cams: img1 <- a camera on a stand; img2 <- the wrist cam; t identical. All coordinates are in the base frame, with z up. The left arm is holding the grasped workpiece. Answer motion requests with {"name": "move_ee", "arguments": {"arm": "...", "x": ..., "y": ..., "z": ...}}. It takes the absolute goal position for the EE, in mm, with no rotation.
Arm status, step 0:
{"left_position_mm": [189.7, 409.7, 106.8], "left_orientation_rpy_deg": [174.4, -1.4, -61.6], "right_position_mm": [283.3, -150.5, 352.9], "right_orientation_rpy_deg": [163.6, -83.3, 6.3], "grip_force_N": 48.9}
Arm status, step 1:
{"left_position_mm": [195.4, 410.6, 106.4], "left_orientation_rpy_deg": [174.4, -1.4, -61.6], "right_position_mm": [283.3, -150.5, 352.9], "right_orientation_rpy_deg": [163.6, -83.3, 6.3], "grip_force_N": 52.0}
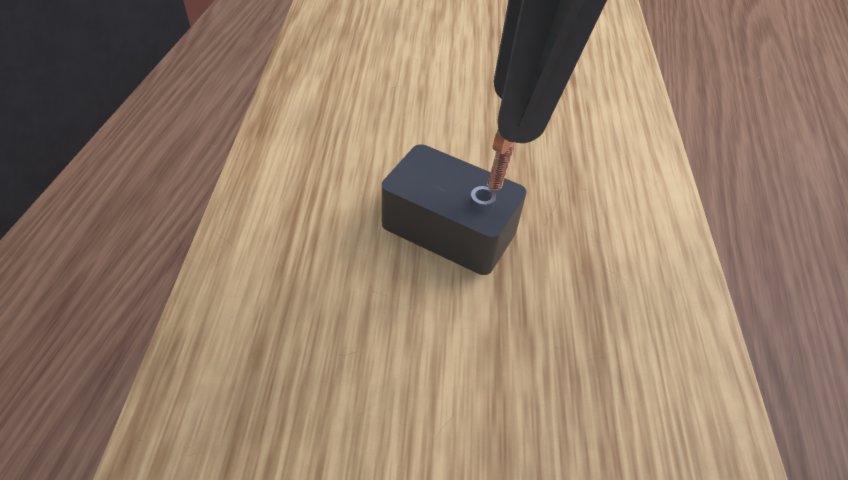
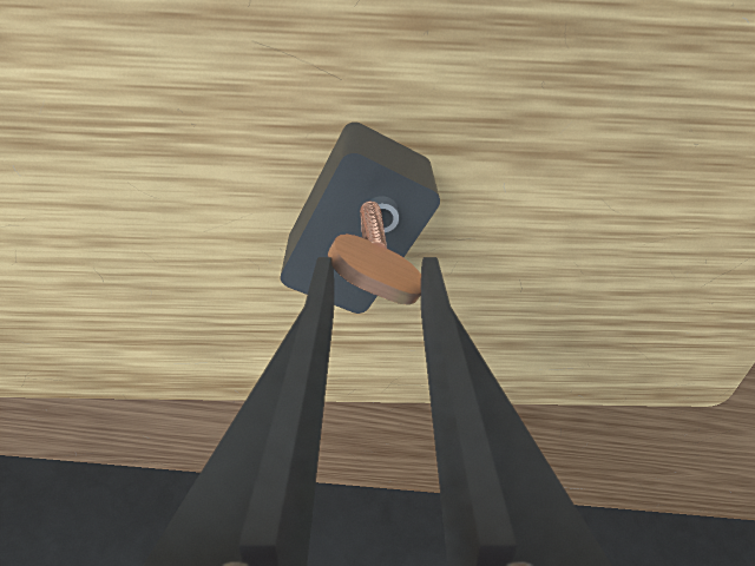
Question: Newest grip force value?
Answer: 52.0 N
